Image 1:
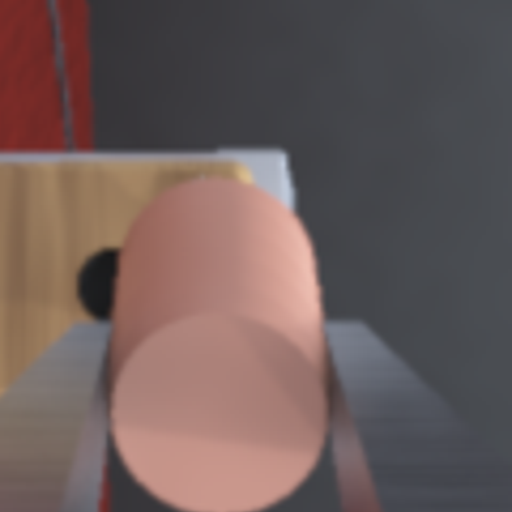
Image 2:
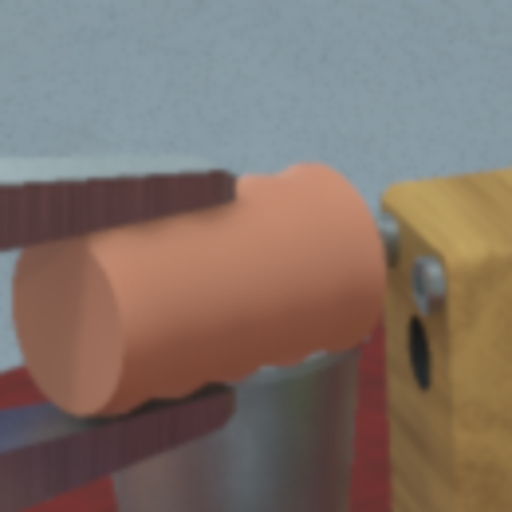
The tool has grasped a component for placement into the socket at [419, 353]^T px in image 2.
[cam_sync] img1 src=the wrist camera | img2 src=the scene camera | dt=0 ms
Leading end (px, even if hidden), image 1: (215, 246)
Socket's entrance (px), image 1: (113, 285)
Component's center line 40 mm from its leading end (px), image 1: (218, 405)
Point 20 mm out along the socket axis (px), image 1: (91, 275)
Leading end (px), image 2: (372, 244)
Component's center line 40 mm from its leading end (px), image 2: (82, 317)
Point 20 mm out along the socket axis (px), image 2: (245, 379)
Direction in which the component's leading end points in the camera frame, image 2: [0.76, -0.12, 0.64]
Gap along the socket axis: 3.7 mm
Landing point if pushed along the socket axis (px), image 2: (403, 240)
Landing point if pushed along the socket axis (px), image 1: (217, 248)
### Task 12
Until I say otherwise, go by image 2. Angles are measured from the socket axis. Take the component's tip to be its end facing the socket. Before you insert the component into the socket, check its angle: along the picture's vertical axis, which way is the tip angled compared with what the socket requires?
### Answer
Up
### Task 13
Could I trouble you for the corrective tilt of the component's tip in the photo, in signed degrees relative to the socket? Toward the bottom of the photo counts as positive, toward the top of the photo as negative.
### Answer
+5°
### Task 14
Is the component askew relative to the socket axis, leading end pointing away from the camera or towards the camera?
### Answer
Away
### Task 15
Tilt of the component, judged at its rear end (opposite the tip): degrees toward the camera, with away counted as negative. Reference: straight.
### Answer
24°
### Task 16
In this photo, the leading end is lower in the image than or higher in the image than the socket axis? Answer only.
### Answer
Higher
